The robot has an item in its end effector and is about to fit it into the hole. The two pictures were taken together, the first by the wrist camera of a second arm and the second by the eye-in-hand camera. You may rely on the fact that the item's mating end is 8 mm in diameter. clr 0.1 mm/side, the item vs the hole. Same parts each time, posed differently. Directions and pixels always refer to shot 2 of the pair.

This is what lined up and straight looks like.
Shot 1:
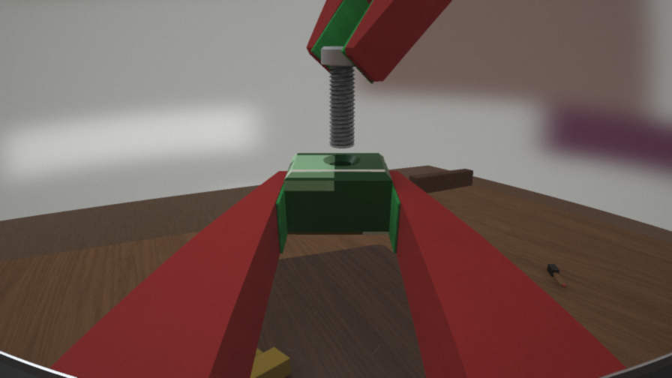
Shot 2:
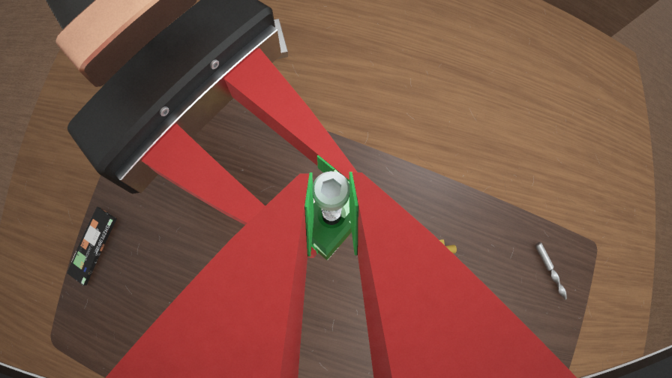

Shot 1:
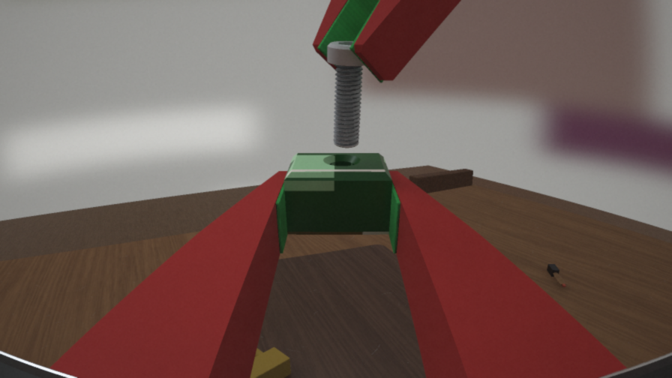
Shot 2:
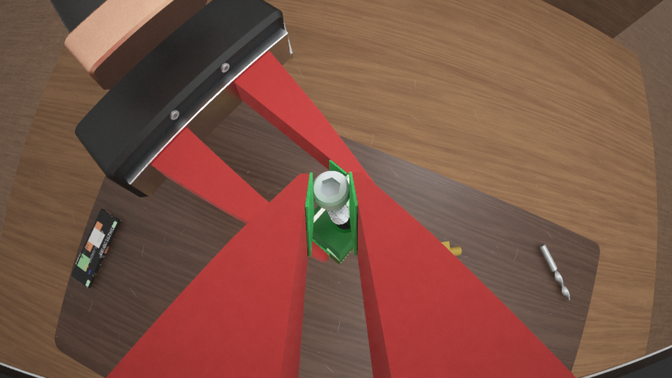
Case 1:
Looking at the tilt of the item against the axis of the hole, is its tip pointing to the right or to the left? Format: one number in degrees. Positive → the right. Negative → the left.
7

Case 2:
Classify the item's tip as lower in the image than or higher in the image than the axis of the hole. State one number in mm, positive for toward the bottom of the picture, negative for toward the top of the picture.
0

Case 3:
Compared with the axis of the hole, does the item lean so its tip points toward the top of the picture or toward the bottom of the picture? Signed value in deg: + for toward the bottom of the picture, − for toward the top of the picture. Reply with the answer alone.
4
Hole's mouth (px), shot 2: [344, 219]
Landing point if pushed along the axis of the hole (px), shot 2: [339, 218]

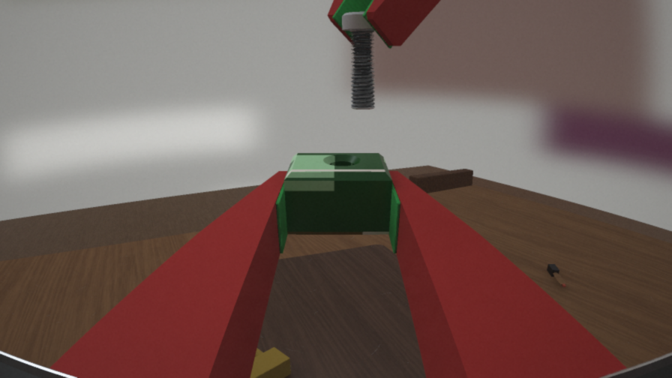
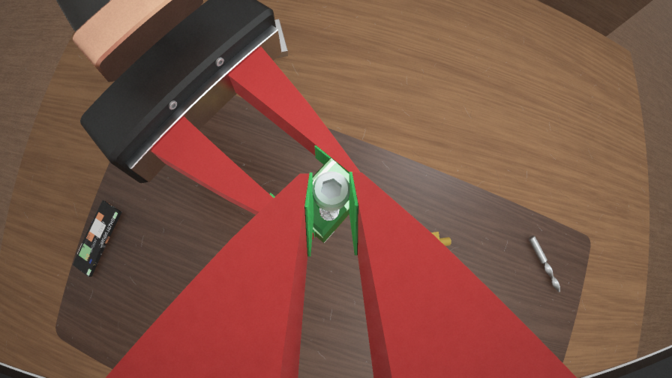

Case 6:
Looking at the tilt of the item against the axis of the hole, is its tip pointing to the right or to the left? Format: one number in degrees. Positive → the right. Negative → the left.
-2

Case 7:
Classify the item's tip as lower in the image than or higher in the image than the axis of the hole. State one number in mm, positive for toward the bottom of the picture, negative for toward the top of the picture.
10

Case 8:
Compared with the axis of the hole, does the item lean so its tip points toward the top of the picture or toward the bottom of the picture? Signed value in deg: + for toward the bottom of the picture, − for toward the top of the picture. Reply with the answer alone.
0
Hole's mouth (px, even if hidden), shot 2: [327, 198]
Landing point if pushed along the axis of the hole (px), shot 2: [329, 219]

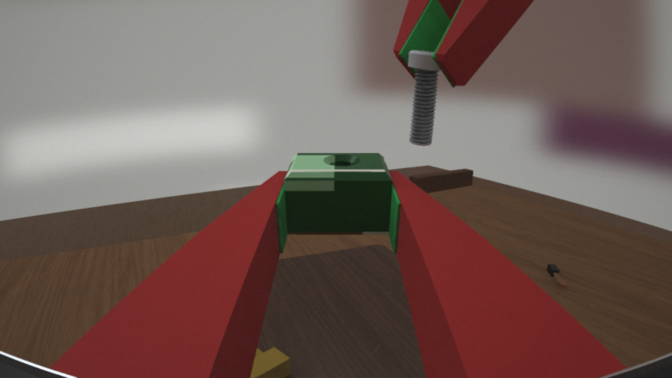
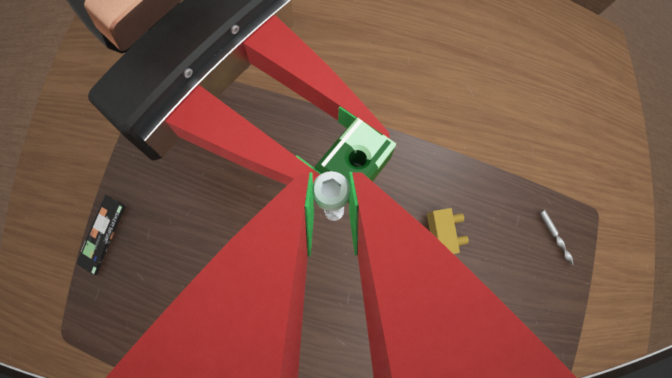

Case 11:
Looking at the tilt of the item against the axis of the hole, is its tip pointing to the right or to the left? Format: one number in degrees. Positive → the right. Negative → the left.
2

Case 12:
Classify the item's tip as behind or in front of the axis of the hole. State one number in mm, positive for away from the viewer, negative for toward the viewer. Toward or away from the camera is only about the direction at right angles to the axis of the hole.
-26

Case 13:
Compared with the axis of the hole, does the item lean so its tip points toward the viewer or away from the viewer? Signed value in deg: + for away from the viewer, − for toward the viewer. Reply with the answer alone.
0
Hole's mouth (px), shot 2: [358, 156]
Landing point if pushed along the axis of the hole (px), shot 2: [334, 213]
